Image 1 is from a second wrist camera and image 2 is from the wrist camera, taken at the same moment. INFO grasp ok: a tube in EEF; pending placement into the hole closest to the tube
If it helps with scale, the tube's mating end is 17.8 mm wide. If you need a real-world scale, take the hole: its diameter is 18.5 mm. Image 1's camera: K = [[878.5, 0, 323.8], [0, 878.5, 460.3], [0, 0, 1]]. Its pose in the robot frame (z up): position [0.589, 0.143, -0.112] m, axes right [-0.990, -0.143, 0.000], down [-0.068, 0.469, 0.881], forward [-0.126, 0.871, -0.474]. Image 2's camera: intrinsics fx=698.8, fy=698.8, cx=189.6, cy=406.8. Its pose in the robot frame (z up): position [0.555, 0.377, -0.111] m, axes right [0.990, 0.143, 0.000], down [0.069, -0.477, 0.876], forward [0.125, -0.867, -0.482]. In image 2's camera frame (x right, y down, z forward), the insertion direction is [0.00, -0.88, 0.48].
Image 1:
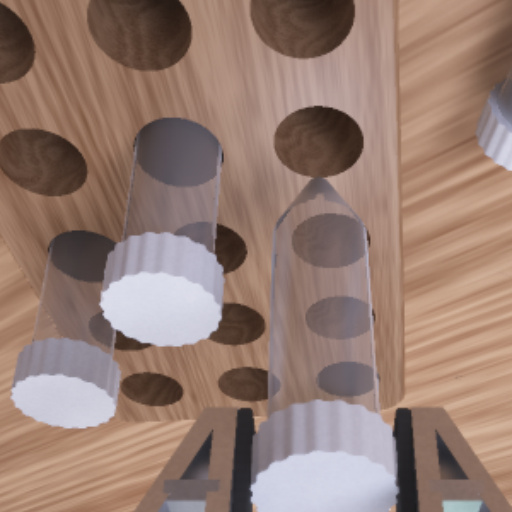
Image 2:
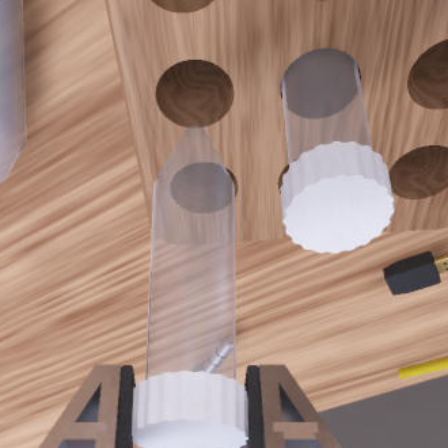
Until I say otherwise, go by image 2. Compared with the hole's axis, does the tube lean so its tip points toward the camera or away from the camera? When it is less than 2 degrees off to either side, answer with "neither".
Toward
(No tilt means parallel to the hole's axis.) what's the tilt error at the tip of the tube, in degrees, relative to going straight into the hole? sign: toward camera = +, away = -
+7.7°
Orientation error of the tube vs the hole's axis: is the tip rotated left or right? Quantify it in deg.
1.0 degrees right
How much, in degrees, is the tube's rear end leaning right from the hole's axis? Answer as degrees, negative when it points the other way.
-1.0
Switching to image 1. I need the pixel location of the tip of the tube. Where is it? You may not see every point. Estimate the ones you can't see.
[318, 186]
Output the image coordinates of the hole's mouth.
[318, 143]
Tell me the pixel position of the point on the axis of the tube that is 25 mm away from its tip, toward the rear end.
[320, 272]
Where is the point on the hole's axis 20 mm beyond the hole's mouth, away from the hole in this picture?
[318, 216]
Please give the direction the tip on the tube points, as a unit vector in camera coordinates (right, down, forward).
[-0.02, -0.81, 0.59]
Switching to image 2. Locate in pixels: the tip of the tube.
[195, 132]
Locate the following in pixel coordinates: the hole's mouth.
[194, 95]
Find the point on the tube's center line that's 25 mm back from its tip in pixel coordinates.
[193, 224]
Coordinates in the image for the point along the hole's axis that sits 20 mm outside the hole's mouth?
[195, 155]
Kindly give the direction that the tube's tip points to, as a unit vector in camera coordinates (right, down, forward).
[0.02, -0.93, 0.36]
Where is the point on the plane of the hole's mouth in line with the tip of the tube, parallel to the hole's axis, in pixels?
[194, 96]
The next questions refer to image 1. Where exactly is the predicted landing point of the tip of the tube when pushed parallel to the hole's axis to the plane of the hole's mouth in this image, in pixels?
[318, 142]
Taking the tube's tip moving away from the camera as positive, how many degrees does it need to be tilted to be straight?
-7.7°
